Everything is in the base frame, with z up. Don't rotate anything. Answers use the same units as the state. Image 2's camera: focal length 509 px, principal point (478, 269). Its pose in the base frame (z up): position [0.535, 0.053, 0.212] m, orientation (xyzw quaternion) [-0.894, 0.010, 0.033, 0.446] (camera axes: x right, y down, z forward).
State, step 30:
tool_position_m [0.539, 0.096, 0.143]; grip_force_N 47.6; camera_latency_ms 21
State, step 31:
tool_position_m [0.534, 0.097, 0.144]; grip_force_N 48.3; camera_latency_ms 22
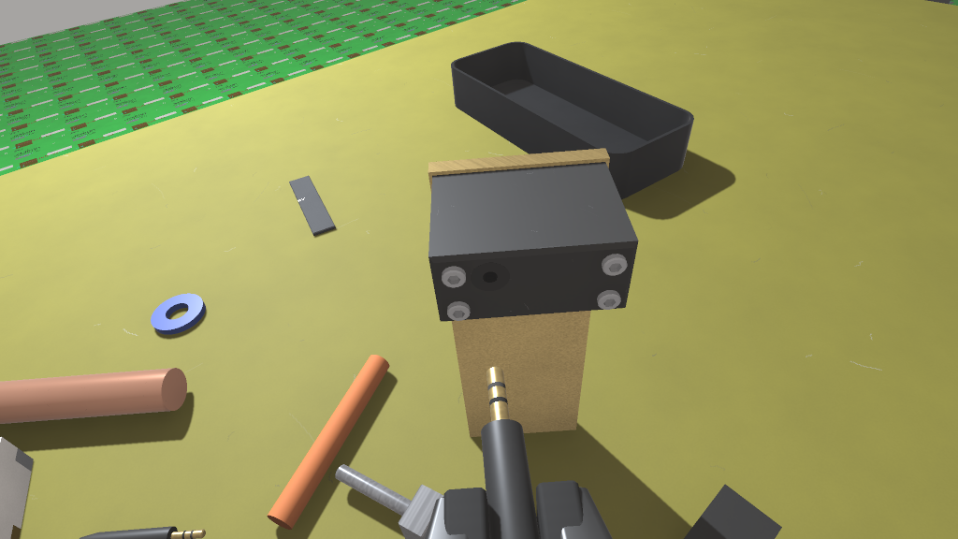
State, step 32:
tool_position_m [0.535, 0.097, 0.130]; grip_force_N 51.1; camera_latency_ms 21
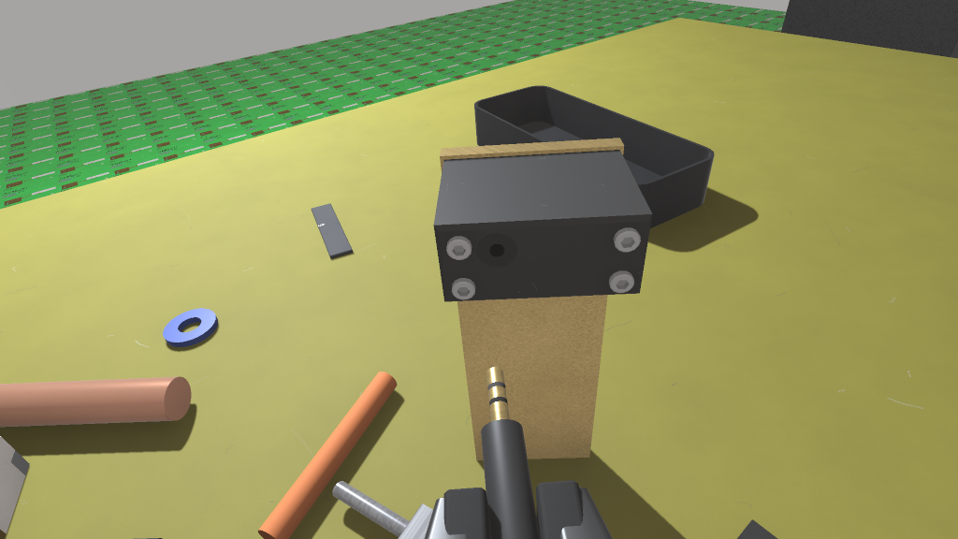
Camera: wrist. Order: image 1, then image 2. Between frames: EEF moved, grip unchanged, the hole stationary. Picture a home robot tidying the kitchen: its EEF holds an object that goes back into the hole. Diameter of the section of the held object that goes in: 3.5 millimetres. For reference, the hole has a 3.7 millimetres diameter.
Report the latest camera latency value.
21 ms
